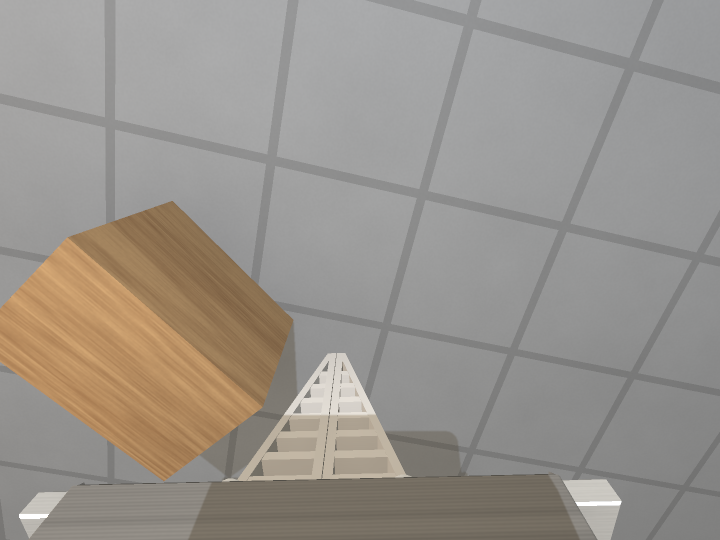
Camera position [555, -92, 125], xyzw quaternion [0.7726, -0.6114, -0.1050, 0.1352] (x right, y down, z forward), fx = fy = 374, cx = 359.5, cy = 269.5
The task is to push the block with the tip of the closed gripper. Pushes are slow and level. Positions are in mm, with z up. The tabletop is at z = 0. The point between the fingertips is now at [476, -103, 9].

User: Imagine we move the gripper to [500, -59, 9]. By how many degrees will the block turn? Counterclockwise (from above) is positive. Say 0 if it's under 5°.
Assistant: 33

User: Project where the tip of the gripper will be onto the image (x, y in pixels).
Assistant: [224, 283]
